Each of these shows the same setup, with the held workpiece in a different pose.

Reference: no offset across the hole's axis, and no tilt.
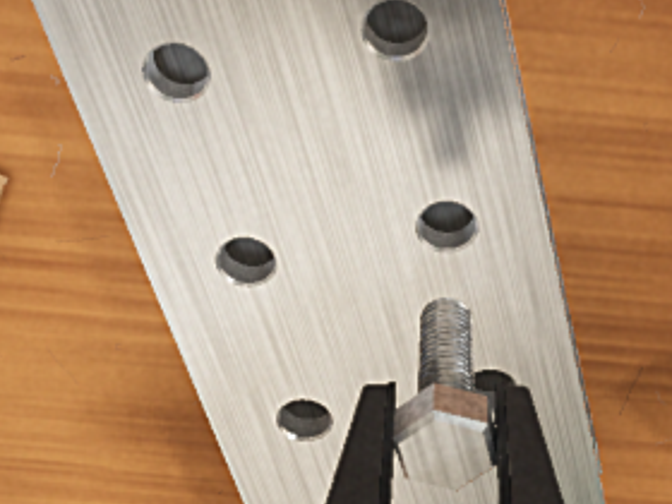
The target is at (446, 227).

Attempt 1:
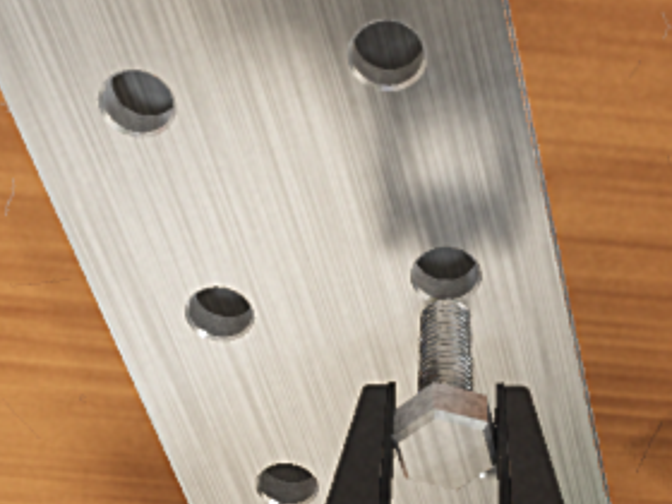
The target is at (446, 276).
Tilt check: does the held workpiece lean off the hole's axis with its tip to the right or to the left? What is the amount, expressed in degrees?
0 degrees

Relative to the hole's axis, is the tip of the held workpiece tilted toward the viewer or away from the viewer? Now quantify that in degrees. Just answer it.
Away, 1 degree

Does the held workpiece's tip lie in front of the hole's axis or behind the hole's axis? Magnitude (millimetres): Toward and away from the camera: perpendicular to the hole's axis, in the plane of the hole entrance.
Behind, 7 mm

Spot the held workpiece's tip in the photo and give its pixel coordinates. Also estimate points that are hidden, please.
(446, 318)

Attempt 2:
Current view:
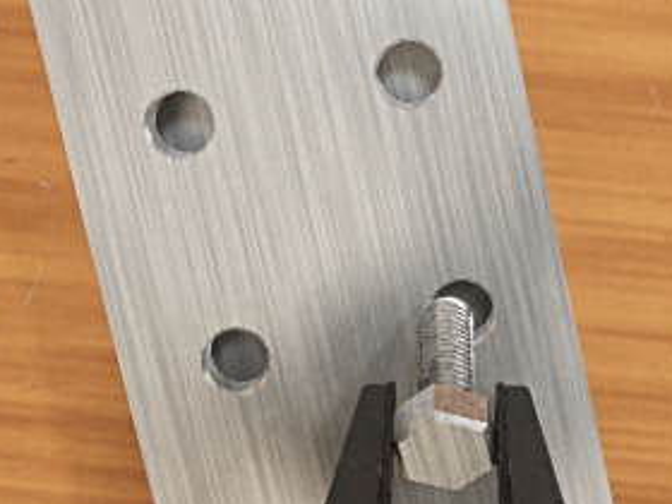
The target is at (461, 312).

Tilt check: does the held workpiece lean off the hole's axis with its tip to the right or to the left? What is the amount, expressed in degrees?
Right, 1 degree

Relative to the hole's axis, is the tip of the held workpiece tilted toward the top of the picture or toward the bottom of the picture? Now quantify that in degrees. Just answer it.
Up, 25 degrees

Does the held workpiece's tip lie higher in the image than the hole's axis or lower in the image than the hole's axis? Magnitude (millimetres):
0 mm

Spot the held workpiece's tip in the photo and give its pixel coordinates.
(446, 317)

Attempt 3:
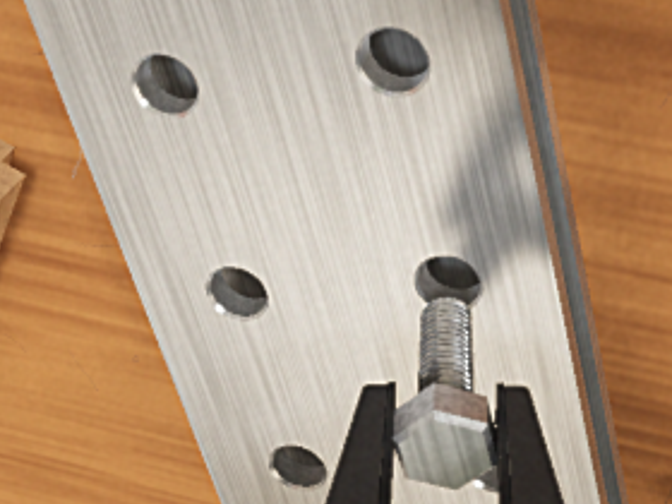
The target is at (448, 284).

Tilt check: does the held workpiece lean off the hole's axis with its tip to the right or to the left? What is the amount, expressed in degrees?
Left, 12 degrees

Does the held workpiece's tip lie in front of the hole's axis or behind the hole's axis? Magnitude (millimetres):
Behind, 4 mm

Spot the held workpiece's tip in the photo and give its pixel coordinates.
(446, 317)

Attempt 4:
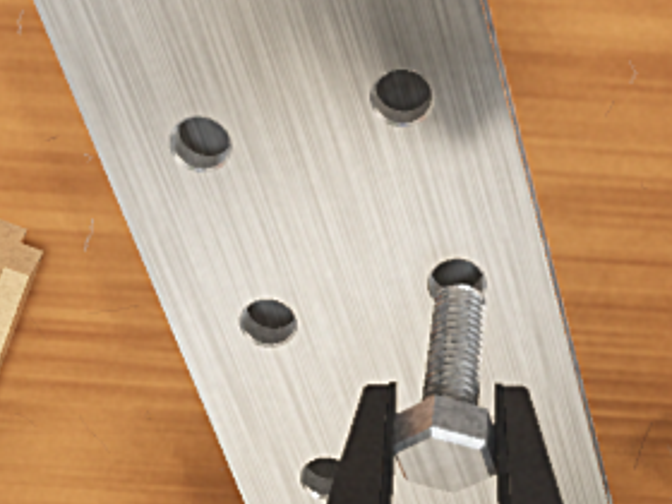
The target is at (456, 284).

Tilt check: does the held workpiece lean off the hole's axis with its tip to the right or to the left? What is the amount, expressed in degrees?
Right, 5 degrees

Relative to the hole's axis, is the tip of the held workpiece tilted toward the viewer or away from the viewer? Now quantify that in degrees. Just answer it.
Toward, 15 degrees

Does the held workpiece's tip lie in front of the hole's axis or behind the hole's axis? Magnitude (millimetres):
In front, 16 mm

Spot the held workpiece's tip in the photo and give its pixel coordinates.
(460, 301)

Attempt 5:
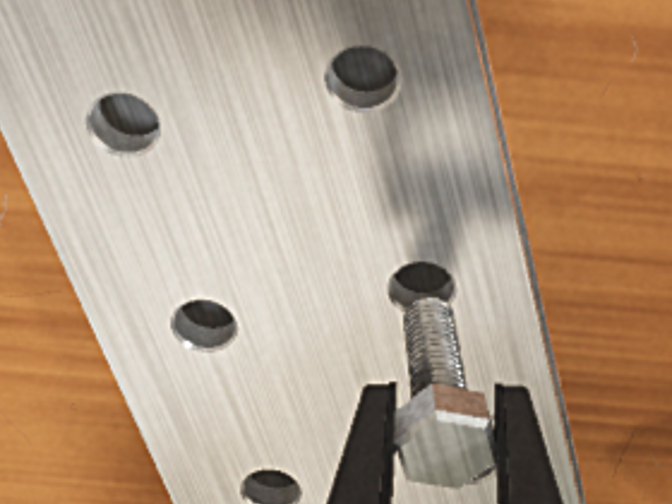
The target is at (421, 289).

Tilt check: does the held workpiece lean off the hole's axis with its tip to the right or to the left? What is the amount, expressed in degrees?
Left, 6 degrees

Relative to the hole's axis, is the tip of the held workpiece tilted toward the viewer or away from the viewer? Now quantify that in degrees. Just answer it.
0 degrees

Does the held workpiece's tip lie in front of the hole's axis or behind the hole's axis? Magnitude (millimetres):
Behind, 1 mm

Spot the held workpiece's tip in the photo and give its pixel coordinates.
(428, 317)

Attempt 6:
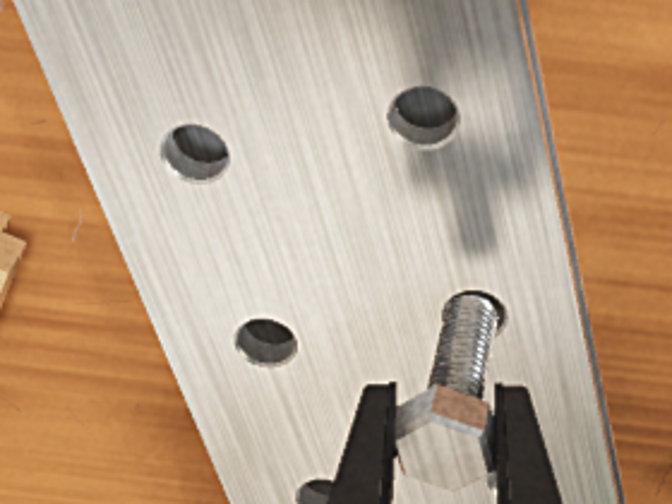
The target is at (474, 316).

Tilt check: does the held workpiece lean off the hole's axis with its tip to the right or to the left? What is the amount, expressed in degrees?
Right, 5 degrees

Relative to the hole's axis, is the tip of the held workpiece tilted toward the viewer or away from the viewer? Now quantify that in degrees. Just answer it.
Toward, 2 degrees

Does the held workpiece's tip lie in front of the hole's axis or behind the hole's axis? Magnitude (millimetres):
In front, 8 mm

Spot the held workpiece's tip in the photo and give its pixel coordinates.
(471, 314)

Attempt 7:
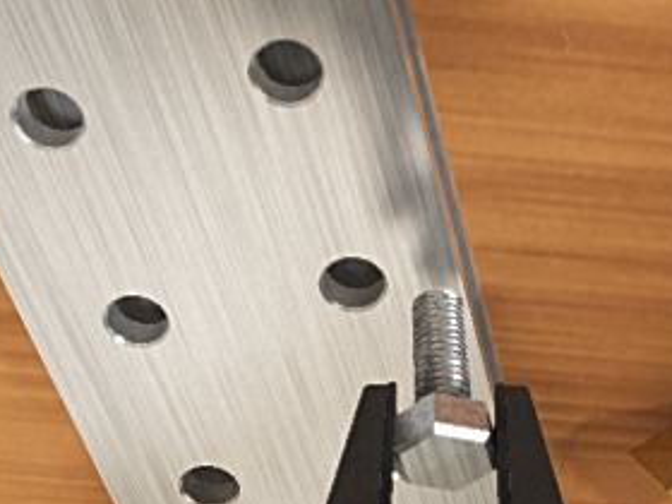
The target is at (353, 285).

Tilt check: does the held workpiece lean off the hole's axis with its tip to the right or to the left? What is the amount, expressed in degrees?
Left, 3 degrees

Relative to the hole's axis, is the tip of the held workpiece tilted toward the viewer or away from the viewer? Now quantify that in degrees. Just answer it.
Toward, 7 degrees

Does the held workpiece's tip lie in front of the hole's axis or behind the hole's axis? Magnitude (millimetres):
In front, 1 mm

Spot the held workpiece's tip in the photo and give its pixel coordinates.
(437, 305)
